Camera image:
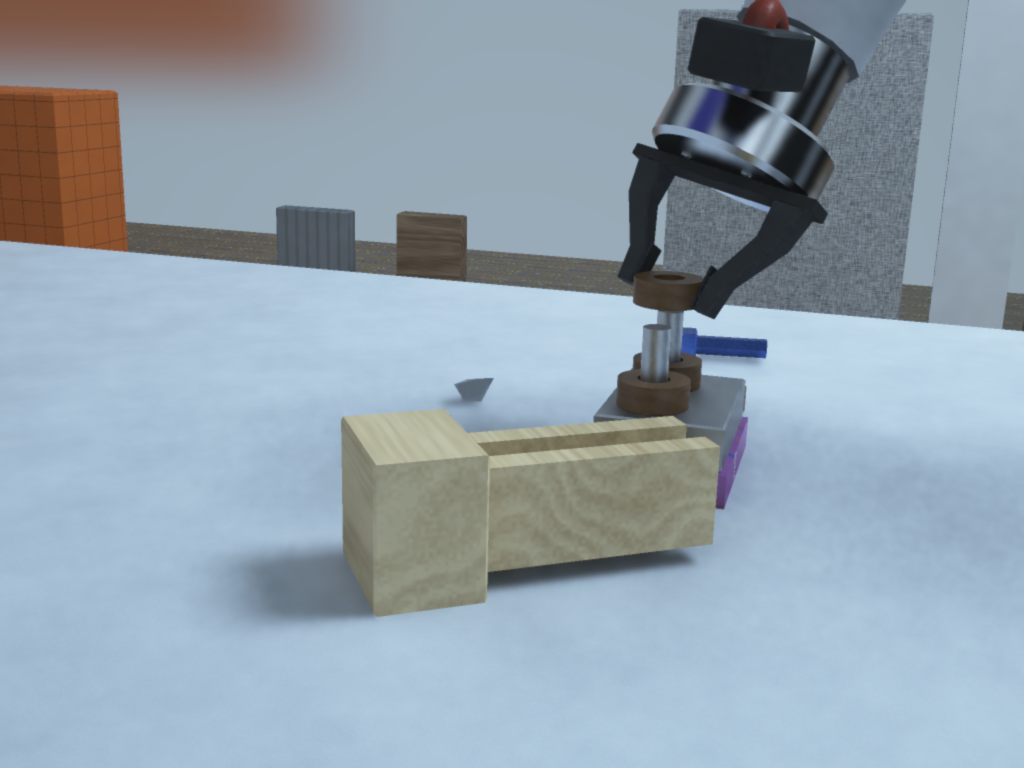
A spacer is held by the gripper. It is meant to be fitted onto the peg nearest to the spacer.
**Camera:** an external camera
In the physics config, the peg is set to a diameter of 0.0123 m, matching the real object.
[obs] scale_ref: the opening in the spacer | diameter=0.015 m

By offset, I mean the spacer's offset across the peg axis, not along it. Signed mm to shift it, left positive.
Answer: -2 mm
